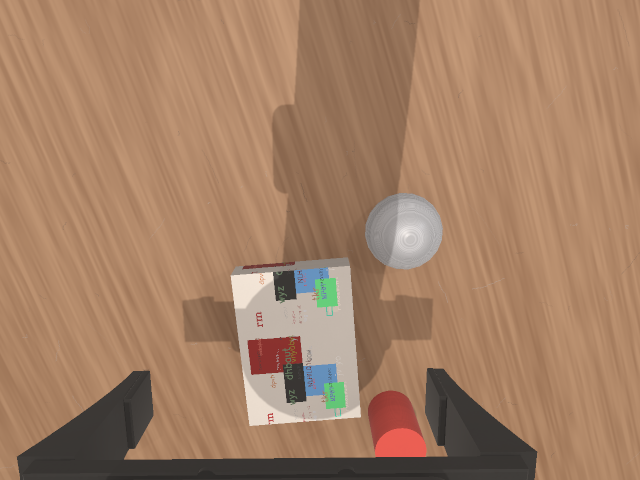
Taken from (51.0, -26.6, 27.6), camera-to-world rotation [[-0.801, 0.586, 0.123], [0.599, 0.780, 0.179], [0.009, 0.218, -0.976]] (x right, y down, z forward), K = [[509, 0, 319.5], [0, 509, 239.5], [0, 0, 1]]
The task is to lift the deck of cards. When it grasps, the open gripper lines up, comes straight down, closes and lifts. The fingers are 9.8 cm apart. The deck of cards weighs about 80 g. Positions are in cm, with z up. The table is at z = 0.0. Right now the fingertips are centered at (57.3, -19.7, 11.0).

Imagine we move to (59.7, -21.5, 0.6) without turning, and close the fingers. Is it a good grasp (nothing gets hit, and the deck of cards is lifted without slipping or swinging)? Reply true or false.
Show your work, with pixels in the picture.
Open fingertips: (156, 297) and (333, 296)
Their height above the table: 0.6 cm
Way in: a finger hits the deck of cards at (337, 287).
Answer: false

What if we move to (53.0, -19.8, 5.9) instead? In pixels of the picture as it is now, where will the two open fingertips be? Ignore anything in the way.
(260, 280) and (480, 278)

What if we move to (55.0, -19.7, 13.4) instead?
(184, 391) and (504, 388)

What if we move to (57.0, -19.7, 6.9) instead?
(187, 341) and (412, 339)

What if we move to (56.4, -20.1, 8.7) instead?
(179, 344) and (426, 342)
